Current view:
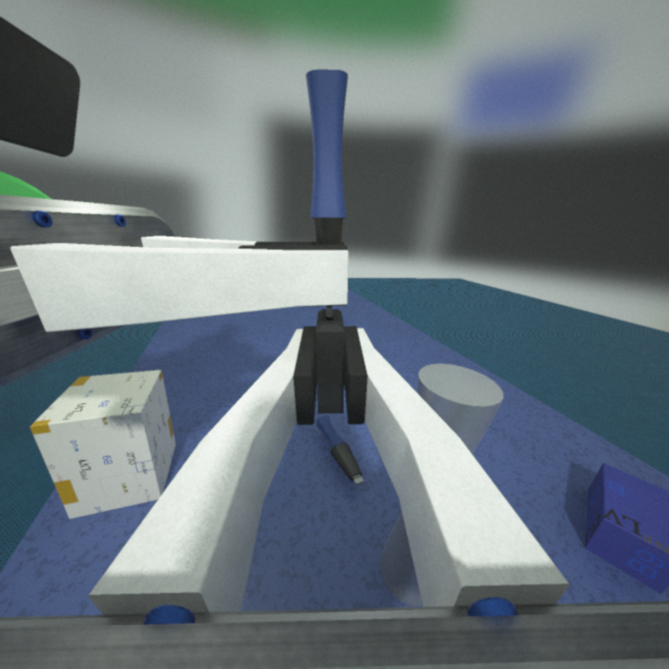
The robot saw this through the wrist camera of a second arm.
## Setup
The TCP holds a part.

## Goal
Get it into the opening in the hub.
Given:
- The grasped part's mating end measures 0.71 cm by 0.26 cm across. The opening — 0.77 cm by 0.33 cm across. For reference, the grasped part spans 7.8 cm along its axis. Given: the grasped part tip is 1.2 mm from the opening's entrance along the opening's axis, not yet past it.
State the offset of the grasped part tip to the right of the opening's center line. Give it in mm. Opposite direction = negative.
0.0
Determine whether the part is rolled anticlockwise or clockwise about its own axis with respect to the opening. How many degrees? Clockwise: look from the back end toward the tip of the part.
Unclear from this view: somewhere between 24° clockwise and 5° anticlockwise. I'd look again from closer, or from another side.
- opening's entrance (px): (329, 317)
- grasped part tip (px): (329, 314)
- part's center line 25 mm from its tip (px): (328, 254)
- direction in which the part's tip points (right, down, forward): [0.00, 0.93, 0.37]
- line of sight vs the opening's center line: 72°
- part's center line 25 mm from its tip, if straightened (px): (328, 254)
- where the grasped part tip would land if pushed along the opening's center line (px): (329, 317)
